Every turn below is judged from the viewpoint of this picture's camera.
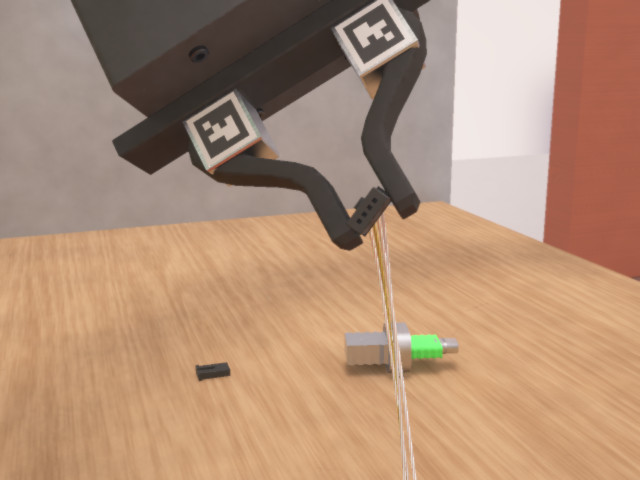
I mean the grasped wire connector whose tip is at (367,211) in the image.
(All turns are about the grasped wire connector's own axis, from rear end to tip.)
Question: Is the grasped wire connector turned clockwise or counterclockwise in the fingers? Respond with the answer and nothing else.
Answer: Counterclockwise
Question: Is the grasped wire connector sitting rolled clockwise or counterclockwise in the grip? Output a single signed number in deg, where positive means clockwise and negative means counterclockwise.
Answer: -23
